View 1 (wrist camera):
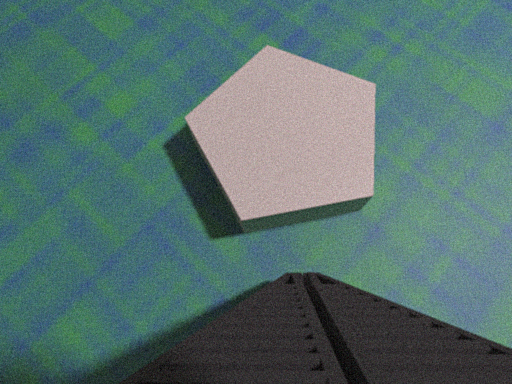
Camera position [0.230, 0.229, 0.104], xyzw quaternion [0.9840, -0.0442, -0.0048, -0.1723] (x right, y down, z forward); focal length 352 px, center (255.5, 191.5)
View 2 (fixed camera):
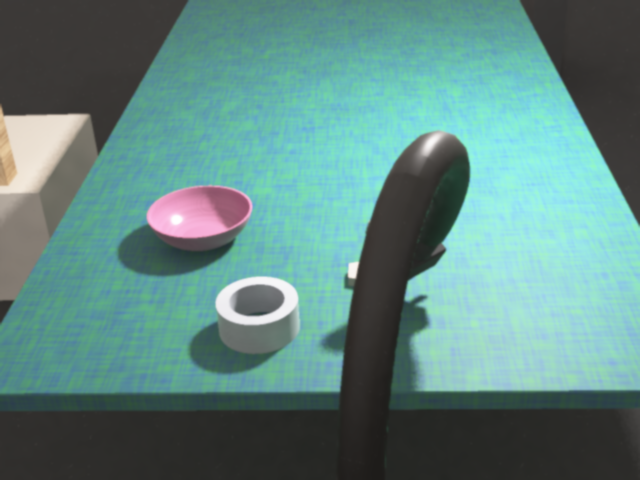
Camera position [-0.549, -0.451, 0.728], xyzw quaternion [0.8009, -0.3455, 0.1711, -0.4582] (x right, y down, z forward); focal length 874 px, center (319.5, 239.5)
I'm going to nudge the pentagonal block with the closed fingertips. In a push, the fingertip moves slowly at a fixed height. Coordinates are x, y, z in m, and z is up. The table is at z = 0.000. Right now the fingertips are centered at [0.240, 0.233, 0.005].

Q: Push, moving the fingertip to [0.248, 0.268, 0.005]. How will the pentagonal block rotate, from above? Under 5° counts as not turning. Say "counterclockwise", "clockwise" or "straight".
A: counterclockwise
